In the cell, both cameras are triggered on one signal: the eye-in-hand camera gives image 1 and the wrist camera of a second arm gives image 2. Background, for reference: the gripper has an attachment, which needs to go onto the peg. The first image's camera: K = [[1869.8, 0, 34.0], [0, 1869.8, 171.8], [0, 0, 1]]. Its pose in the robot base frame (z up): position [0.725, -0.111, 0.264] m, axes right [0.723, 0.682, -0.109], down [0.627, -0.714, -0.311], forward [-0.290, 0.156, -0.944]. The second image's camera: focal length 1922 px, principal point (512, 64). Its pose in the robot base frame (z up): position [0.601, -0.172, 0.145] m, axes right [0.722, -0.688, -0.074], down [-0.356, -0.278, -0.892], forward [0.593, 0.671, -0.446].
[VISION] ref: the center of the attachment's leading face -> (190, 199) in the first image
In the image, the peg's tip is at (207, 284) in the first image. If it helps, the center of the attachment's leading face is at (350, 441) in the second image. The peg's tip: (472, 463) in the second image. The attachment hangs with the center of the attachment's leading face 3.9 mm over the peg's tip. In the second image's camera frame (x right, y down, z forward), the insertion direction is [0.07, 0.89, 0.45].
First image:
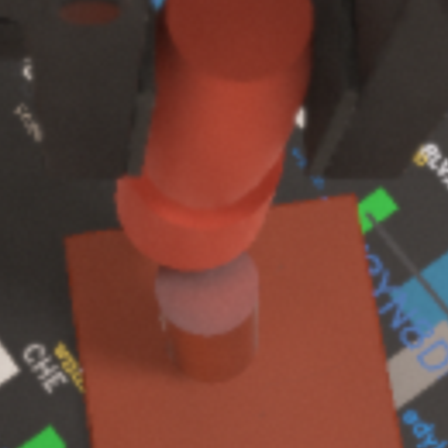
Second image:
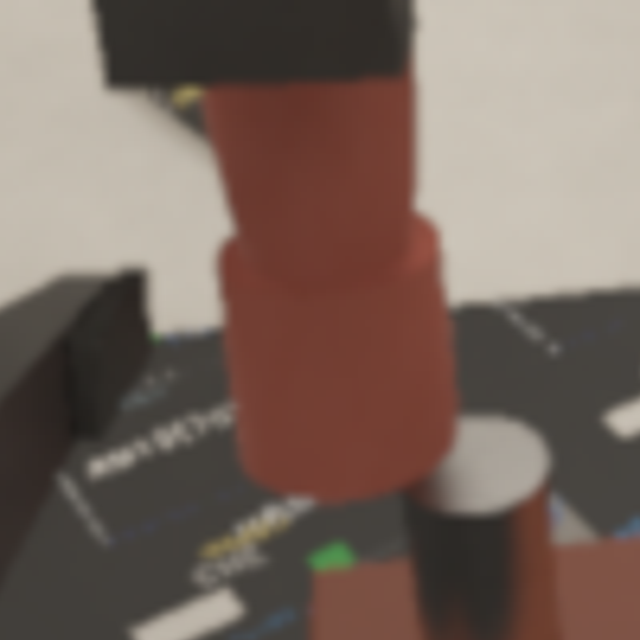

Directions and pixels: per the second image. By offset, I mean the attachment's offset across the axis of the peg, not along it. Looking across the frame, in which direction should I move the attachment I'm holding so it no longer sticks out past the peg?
To the right.
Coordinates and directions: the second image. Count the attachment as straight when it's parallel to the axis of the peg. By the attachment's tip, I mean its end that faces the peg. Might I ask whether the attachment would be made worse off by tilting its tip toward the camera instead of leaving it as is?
Yes
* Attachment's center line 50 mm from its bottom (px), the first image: (231, 42)
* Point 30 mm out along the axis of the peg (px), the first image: (200, 213)
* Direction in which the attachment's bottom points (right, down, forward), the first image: [0.00, 0.31, 0.95]
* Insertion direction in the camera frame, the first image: [0.11, 0.31, 0.94]
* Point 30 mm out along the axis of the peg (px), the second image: (440, 151)
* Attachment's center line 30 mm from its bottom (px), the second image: (312, 104)
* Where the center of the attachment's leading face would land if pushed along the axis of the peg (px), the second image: (355, 479)
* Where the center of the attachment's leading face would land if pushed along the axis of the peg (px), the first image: (191, 208)
